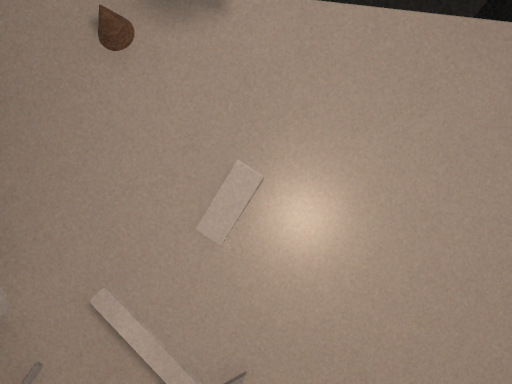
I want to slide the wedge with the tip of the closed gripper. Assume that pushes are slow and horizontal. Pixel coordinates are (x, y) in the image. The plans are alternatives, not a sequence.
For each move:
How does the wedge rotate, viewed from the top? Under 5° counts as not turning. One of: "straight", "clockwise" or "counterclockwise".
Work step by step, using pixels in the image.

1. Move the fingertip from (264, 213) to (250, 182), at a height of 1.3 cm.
Center of mass: (235, 194)
Looking along the push, its line passes 2.1 cm right of the center of mass.
Pushing on the right turns it counterclockwise.
Answer: counterclockwise

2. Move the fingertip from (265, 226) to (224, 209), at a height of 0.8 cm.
Center of mass: (235, 194)
Looking along the push, its line passes 2.0 cm left of the center of mass.
Pushing on the left turns it clockwise.
Answer: clockwise

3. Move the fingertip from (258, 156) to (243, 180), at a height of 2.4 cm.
Center of mass: (235, 194)
The line of the push goes through the center of mass.
That leaves almost no lever to turn it.
Answer: straight
